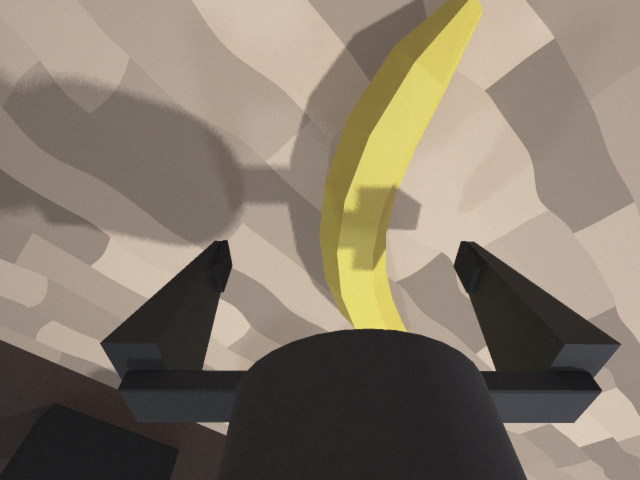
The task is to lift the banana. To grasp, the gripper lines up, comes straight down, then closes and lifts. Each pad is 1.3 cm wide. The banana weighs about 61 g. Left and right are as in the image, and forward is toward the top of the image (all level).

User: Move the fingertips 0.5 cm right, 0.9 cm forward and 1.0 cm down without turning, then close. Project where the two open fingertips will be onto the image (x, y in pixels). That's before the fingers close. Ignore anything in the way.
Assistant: (243, 219) and (464, 220)

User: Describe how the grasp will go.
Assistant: It's held firmly, and lifts cleanly.
